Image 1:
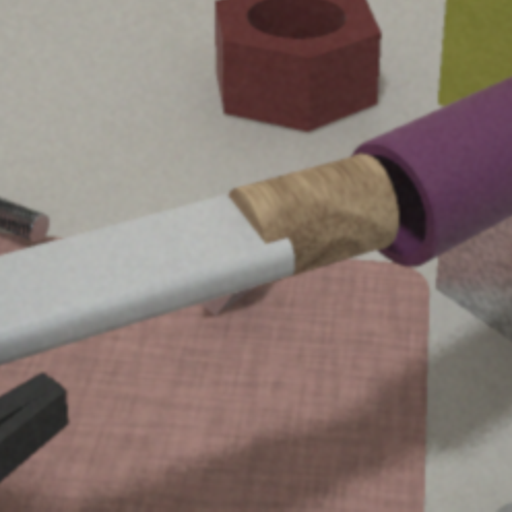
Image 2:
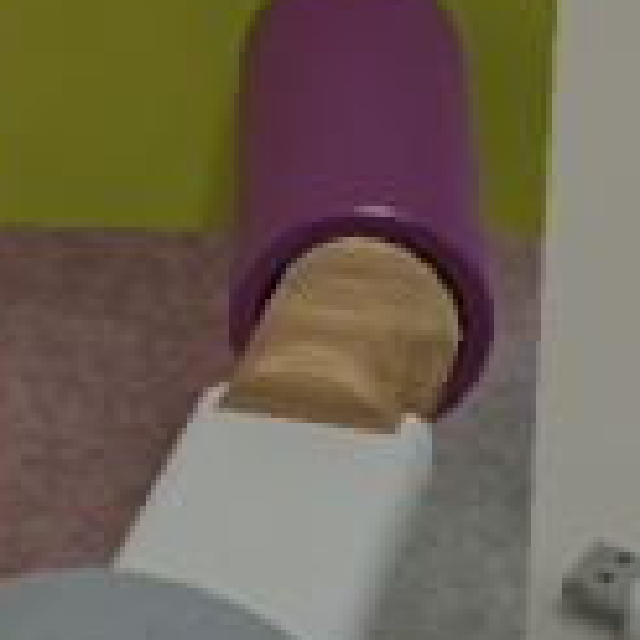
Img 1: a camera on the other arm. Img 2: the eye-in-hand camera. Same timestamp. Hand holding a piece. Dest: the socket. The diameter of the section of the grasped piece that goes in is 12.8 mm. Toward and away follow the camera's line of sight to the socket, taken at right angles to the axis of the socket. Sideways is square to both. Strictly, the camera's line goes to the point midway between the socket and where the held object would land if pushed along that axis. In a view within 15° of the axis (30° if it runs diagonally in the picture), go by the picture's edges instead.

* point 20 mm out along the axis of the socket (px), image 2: [366, 480]
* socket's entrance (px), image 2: [361, 328]

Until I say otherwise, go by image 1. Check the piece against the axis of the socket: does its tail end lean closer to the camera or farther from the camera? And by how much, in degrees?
10° farther

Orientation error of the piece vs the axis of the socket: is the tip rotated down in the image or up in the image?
down

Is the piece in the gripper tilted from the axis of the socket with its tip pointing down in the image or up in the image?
down
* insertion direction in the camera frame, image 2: [0.06, -0.34, 0.94]

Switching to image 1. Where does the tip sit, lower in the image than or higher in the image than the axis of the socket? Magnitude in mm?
1.4 mm higher
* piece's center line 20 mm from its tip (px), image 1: [238, 239]
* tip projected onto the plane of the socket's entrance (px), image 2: [367, 297]
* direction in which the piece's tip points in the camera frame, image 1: [0.87, -0.19, 0.45]
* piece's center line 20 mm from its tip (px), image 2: [299, 469]
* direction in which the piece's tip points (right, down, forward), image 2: [0.29, -0.33, 0.90]

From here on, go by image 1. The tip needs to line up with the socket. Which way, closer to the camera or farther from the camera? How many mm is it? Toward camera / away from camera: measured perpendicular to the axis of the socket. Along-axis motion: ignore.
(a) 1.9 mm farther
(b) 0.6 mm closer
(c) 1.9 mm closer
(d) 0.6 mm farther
a
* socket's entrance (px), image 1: [388, 205]
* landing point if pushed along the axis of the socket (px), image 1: [391, 191]
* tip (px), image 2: [368, 318]
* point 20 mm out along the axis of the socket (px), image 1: [274, 261]
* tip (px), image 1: [375, 199]

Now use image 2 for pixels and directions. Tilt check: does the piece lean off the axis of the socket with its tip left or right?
right

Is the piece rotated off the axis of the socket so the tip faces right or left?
right
